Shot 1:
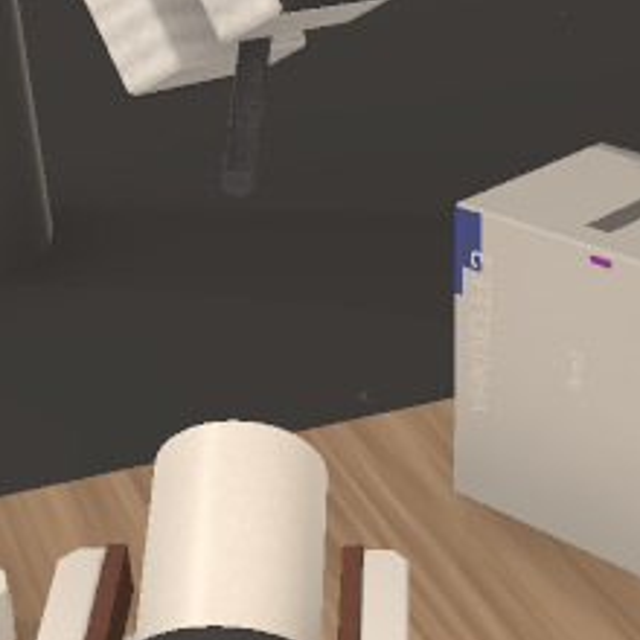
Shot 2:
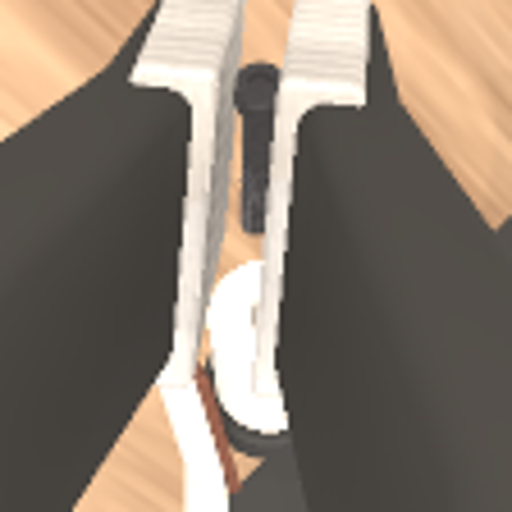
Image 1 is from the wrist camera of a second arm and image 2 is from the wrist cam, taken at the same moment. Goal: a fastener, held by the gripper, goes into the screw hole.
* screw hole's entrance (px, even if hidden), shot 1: [241, 473]
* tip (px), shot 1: [236, 184]
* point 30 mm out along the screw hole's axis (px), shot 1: [262, 195]
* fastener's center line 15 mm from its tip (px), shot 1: [252, 65]
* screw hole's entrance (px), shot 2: [267, 314]
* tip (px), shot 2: [255, 222]
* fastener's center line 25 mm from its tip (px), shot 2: [260, 95]
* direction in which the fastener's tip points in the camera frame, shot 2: [-0.06, 0.62, 0.78]
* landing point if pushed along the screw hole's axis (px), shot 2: [262, 340]
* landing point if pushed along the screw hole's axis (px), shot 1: [212, 455]
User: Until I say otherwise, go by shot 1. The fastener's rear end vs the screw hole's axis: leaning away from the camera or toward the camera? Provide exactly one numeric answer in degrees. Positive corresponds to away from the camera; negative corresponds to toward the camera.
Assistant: -2
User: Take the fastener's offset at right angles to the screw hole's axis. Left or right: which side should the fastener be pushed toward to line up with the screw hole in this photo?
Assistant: right
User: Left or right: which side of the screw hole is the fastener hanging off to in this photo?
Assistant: left
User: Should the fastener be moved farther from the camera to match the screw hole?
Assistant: Yes
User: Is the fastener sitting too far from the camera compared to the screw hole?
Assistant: No
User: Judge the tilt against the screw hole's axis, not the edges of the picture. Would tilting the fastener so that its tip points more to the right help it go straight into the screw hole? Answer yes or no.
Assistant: yes
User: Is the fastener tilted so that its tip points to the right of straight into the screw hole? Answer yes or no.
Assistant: no
